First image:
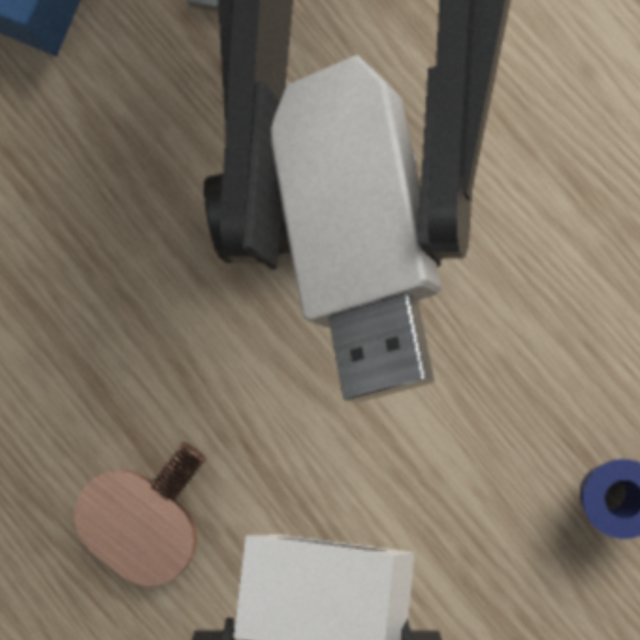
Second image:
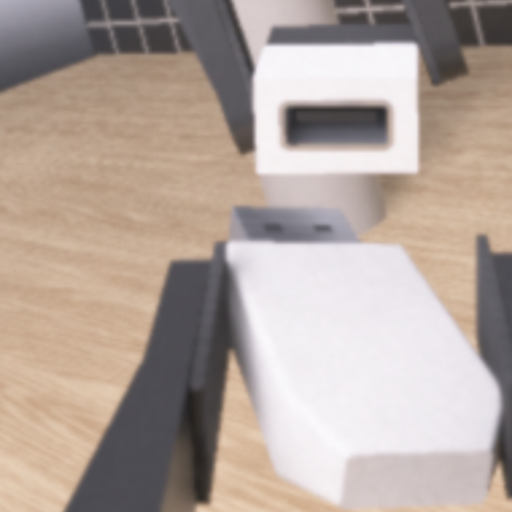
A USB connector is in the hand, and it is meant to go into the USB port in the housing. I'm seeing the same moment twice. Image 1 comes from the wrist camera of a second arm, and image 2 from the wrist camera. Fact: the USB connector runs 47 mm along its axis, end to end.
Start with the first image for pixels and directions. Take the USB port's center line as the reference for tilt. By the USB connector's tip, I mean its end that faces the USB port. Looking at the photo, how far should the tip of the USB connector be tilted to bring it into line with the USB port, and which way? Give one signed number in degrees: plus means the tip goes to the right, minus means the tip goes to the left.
-17°

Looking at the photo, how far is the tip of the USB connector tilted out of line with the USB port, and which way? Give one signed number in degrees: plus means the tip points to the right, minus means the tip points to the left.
17°

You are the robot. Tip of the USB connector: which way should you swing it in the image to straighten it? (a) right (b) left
b

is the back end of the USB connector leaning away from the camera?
yes

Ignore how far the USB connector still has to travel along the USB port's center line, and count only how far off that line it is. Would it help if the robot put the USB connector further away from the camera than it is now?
No

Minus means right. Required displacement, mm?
5.4 mm

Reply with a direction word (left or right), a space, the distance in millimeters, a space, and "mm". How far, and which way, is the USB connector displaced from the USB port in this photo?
right 5.4 mm

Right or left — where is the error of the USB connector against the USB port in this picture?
Right
